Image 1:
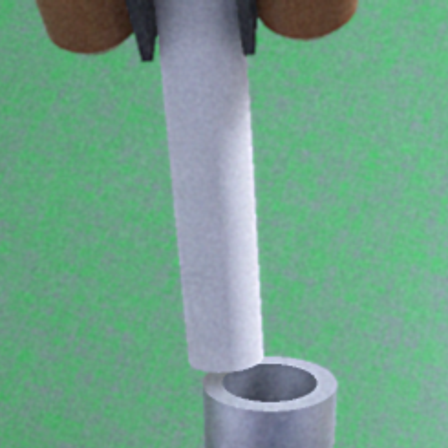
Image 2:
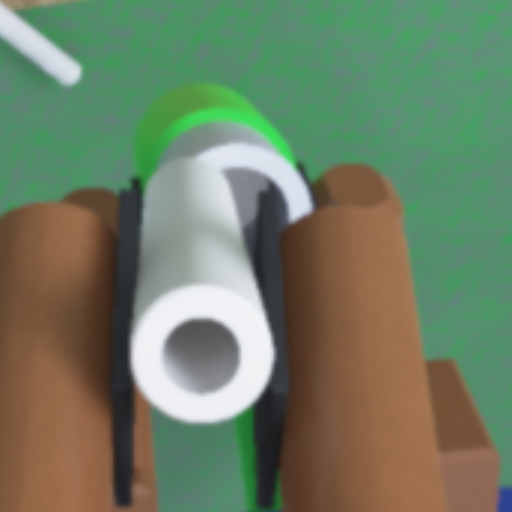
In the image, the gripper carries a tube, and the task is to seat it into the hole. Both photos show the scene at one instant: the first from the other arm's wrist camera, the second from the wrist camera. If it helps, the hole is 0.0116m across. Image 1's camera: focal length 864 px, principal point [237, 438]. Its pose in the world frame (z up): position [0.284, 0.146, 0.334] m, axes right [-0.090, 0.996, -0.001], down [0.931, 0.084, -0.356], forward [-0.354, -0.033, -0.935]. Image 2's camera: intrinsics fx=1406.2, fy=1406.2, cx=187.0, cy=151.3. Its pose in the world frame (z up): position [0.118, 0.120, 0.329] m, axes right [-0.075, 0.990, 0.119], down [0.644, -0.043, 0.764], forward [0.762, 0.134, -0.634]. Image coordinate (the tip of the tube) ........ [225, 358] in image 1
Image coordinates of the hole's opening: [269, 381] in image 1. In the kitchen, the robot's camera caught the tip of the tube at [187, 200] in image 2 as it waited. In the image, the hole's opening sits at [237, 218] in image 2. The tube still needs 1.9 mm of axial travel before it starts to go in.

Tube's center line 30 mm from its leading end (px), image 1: [206, 100]
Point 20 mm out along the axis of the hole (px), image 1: [271, 217]
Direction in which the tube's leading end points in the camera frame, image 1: [0.06, 0.89, 0.44]
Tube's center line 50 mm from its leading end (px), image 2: [197, 316]
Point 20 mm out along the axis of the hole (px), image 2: [260, 259]
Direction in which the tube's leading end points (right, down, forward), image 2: [-0.01, -0.13, 0.99]
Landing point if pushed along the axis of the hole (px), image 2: [186, 196]
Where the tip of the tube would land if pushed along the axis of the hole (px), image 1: [226, 372]

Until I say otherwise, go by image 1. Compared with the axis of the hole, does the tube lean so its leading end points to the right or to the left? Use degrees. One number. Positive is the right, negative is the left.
3

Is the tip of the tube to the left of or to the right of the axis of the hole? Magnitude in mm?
Left, 5.4 mm

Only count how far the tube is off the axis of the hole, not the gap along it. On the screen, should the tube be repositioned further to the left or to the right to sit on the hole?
It should be repositioned further to the right.

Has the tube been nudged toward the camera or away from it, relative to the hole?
Away from it

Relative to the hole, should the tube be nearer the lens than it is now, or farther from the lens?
Nearer
